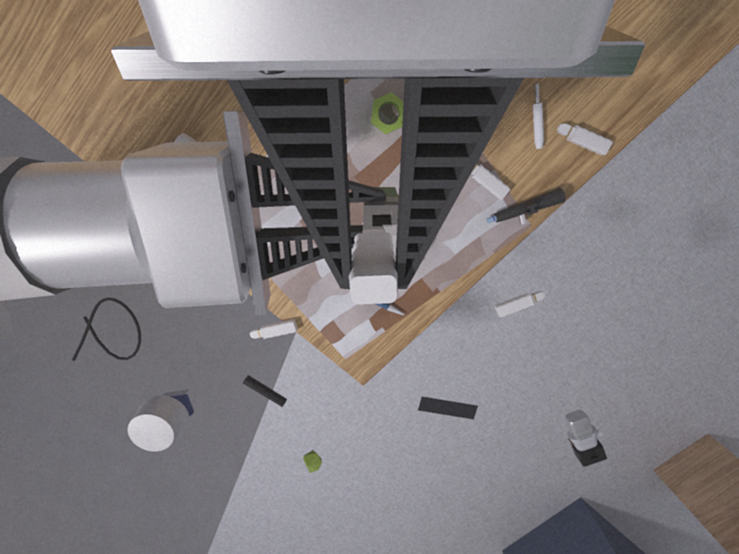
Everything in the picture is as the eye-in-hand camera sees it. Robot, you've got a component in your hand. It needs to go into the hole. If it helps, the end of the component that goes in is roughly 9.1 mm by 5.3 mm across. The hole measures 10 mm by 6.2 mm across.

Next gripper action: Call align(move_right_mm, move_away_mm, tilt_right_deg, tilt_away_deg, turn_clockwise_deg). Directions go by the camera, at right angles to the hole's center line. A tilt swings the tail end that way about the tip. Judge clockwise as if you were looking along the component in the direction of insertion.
align(4.6, 2.1, 1, 1, 3)
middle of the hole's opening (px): (382, 220)
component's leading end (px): (373, 232)
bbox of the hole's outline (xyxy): [372, 214, 392, 226]
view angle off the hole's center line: 18°
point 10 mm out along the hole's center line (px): (383, 227)
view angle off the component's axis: 18°
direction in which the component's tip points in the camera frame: [0.02, -0.42, 0.91]
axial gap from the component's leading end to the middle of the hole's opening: 22.5 mm
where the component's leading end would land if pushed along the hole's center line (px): (372, 217)
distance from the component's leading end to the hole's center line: 5.0 mm
